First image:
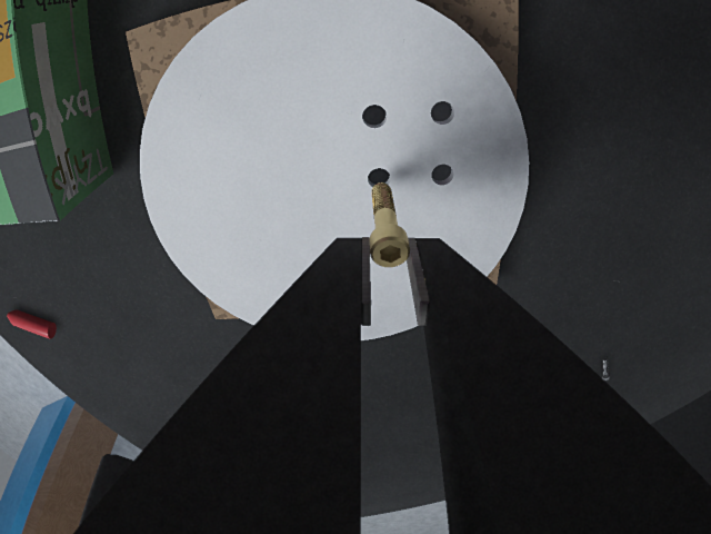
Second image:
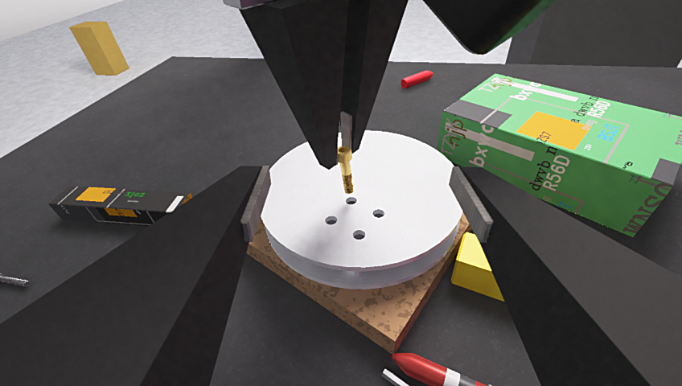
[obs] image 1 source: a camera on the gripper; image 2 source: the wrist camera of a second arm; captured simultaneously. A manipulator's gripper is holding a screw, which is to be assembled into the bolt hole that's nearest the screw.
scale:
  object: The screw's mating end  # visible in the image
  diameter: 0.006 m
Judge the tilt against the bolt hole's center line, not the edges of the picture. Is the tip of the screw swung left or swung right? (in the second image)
It's swung right.
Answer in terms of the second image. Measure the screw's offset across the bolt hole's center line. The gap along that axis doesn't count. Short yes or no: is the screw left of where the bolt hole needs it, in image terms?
Yes
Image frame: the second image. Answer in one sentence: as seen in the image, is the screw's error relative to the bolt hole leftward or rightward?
Its error is leftward.
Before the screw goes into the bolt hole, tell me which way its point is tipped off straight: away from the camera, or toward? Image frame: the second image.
Toward
